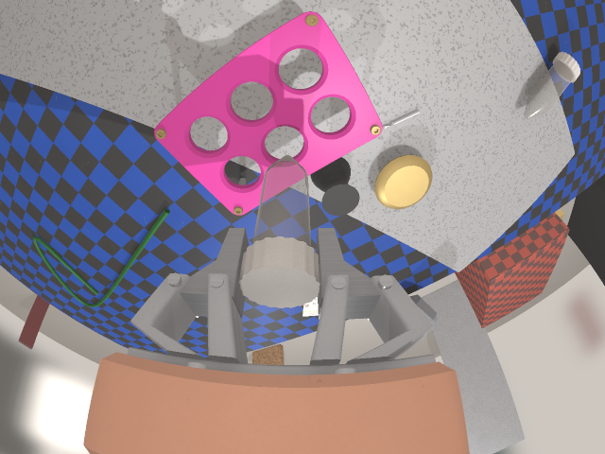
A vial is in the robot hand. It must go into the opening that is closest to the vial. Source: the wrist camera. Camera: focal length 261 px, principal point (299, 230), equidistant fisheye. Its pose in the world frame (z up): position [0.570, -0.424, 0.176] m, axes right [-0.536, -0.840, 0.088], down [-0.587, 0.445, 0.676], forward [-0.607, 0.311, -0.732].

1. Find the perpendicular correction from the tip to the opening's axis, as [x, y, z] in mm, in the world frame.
[6.8, -2.8, 0.0]
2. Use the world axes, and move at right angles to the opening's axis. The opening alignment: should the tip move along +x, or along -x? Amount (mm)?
+x, 6.8 mm
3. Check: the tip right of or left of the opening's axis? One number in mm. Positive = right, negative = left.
+0.8
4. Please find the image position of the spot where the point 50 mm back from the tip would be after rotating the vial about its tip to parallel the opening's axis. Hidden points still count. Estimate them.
(293, 213)
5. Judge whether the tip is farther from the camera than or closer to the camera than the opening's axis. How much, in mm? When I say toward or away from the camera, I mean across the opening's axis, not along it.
Farther, 7.3 mm
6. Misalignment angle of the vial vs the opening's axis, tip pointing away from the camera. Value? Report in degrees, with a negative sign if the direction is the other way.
-3
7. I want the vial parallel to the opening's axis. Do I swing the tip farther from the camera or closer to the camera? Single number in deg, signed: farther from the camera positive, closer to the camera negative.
+3
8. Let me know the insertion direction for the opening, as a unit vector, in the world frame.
[0.00, 0.00, -1.00]
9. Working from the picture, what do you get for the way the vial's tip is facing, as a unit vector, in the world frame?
[0.01, -0.11, -0.99]
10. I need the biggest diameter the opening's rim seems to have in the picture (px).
40 px
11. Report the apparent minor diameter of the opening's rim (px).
36 px
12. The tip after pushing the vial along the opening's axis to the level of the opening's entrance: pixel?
(287, 157)
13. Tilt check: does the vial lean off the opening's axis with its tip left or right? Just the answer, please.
Right
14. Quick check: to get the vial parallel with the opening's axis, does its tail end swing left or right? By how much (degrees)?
Right, 5 degrees
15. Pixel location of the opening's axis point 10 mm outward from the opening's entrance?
(285, 153)
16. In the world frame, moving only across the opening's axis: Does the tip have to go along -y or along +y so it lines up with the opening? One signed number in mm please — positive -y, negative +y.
+2.8
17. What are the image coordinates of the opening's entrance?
(284, 146)
